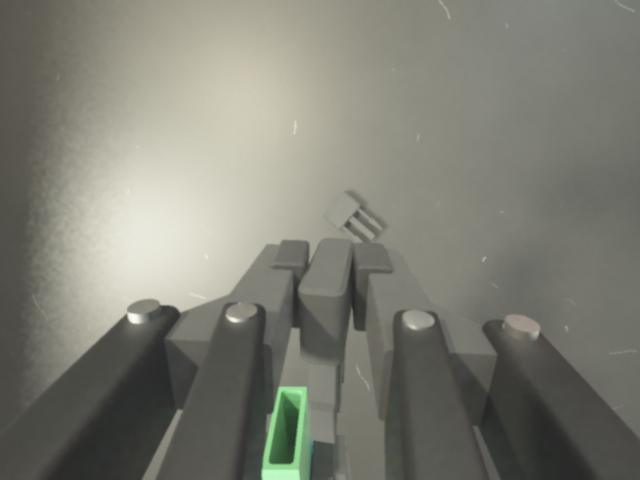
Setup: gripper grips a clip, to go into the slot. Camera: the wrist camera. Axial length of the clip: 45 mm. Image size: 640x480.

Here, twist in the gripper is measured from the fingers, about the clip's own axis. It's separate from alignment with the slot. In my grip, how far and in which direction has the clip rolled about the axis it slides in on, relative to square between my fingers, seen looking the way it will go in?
7° clockwise

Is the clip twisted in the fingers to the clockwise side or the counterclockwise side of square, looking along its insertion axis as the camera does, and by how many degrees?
the clockwise side, 7 degrees

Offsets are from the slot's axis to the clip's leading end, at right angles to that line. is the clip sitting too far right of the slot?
yes

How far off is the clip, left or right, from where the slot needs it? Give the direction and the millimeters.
12.8 mm right

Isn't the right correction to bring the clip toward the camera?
No

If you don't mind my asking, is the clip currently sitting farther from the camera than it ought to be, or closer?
closer

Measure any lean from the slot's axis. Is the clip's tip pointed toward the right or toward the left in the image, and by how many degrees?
Toward the left, 3°

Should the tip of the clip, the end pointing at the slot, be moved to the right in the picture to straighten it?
Yes

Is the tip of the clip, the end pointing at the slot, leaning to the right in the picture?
No

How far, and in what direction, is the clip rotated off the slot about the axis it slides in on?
7 degrees clockwise
